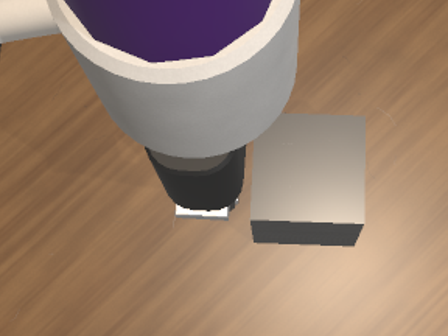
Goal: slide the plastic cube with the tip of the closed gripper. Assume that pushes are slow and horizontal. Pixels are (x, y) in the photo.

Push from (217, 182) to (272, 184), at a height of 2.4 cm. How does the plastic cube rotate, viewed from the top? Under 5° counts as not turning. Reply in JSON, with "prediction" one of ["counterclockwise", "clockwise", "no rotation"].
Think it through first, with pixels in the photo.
In the photo, it goes mostly right.
The center of mass is at (307, 182).
The push's line passes through the center of mass.
Pushing right, through the center of mass, slides it with almost no turn.
Answer: {"prediction": "no rotation"}
